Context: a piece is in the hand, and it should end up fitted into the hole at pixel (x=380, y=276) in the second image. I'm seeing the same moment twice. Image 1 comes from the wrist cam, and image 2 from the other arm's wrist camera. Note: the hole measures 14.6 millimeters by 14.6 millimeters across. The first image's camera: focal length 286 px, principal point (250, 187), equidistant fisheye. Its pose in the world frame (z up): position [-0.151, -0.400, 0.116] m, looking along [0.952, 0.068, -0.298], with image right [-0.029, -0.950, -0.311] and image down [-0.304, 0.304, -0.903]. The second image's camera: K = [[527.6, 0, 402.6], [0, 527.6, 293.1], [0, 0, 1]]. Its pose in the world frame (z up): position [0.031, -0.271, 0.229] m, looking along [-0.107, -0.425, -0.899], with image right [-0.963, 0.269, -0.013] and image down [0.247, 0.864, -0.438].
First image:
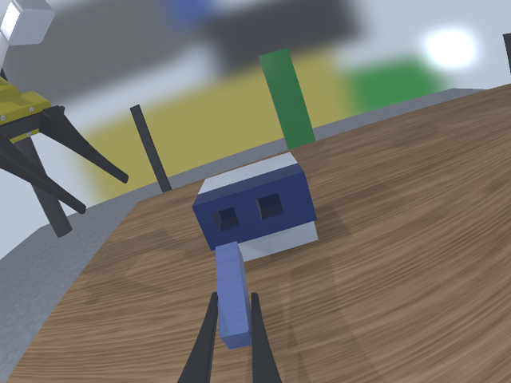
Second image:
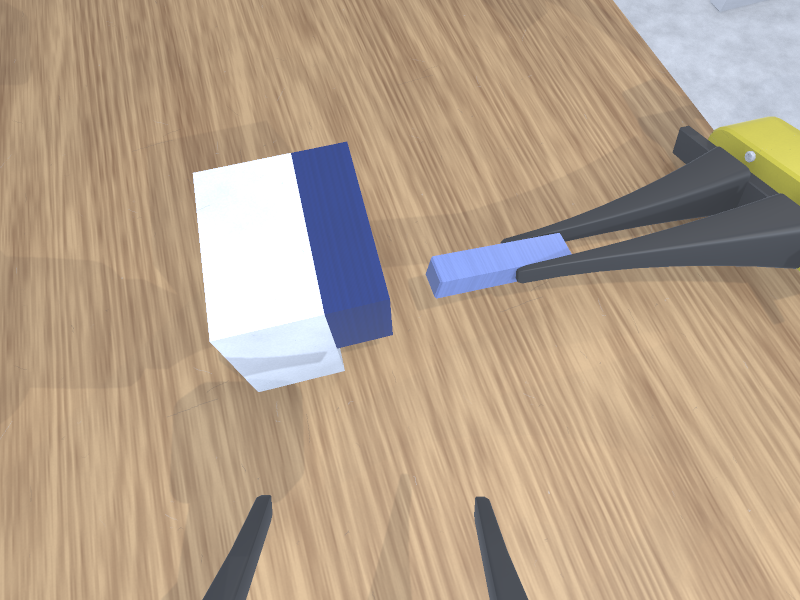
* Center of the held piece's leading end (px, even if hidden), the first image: (229, 251)
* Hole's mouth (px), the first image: (226, 220)
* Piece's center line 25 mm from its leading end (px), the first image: (232, 281)
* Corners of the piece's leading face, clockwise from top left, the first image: (217, 246), (235, 241), (241, 255), (223, 260)
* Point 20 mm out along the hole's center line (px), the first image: (223, 234)
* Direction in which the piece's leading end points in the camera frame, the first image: [-0.12, -0.45, 0.88]
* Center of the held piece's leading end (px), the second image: (432, 278)
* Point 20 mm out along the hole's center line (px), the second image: (430, 264)
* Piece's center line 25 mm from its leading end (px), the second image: (486, 267)
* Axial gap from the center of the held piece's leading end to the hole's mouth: 21.3 mm
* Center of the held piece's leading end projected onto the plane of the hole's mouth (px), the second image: (382, 289)
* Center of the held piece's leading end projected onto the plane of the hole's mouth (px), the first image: (231, 234)

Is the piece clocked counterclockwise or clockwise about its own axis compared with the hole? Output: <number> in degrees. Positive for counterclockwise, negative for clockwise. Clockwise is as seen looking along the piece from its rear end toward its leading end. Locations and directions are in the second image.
-2

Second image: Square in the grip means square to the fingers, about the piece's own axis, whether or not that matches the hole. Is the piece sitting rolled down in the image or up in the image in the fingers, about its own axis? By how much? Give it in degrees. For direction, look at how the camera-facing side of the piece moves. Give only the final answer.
Down, 16°

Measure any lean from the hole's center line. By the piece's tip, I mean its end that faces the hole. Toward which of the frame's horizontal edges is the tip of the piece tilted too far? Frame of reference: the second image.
Toward the top edge

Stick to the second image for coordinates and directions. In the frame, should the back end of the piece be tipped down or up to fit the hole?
up

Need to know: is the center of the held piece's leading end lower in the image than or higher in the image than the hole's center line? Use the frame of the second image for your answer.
Lower

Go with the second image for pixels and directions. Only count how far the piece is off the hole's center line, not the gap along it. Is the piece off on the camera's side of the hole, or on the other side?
the other side

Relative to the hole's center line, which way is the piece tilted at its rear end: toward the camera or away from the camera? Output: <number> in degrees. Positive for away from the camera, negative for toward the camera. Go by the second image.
11

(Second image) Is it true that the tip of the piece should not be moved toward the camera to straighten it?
Yes
